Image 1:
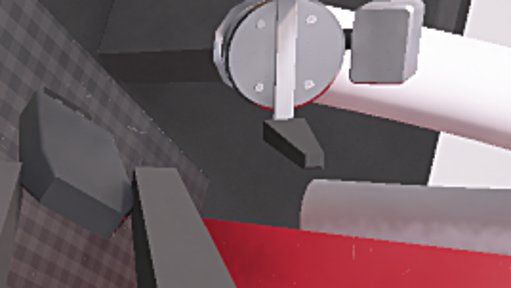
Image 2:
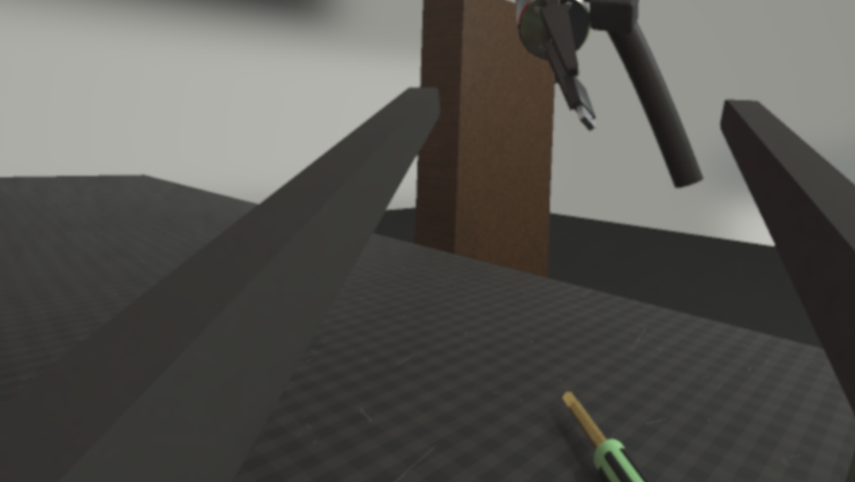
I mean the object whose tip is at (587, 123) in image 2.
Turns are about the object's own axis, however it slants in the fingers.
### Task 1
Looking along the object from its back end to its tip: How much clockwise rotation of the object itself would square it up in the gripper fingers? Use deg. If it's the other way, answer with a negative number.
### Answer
-31
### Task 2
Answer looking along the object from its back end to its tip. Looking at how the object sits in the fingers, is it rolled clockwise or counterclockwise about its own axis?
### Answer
clockwise
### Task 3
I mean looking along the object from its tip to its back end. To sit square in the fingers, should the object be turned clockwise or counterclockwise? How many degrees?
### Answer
31° clockwise
